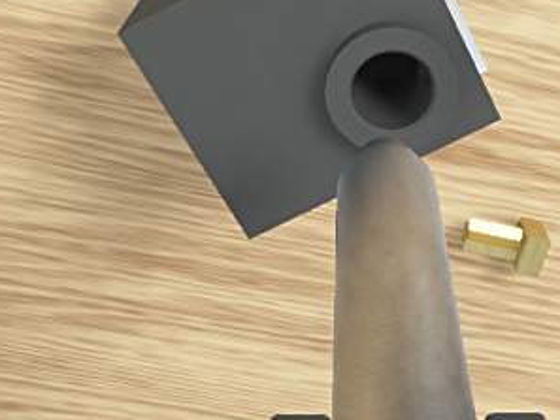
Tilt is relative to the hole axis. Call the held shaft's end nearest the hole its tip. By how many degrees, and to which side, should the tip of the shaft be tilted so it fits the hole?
3° to the left

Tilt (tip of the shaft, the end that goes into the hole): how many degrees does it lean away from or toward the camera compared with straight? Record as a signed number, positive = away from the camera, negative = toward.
-3°

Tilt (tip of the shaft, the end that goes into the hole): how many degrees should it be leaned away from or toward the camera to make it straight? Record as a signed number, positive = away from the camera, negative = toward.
3°

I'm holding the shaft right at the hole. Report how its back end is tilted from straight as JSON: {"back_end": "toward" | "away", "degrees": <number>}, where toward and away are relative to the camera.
{"back_end": "away", "degrees": 3}

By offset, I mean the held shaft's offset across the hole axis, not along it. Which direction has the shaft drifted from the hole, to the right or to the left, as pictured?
It has drifted to the left.

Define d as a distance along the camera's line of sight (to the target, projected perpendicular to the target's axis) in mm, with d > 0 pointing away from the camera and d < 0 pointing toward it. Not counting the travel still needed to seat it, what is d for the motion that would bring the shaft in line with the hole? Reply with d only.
-3.4

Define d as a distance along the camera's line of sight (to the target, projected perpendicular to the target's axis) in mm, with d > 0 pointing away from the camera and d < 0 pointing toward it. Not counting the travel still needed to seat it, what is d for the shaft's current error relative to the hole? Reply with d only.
3.4

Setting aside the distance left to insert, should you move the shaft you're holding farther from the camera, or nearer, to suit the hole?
Nearer
